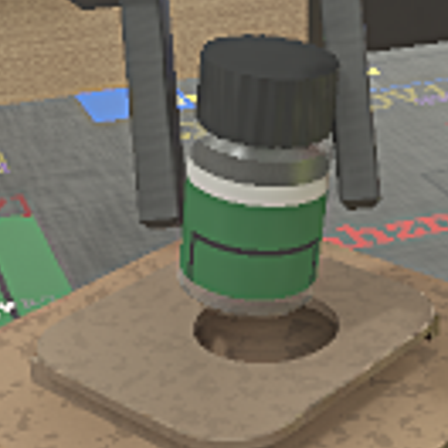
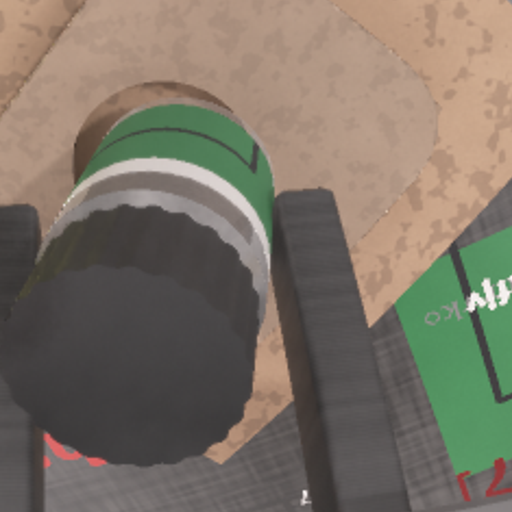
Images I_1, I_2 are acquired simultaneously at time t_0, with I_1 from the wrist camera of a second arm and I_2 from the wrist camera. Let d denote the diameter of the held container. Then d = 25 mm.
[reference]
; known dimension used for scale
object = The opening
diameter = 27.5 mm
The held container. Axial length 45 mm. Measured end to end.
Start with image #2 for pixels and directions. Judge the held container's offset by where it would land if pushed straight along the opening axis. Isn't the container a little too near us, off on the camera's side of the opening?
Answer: Yes
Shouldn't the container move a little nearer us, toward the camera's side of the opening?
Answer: No
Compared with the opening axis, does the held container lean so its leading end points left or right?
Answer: Right
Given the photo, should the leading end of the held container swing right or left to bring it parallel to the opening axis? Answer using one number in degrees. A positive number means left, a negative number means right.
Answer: 7.3
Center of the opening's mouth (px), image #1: (266, 324)
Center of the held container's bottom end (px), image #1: (246, 290)
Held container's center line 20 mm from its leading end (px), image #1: (256, 191)
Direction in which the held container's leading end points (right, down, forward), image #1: [-0.11, 0.91, 0.40]
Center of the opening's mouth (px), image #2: (162, 168)
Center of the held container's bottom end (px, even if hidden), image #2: (185, 177)
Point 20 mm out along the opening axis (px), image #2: (159, 230)
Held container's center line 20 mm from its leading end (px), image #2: (163, 246)
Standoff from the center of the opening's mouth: 8.6 mm
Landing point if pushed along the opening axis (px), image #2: (184, 154)
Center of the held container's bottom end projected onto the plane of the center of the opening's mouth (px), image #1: (247, 331)
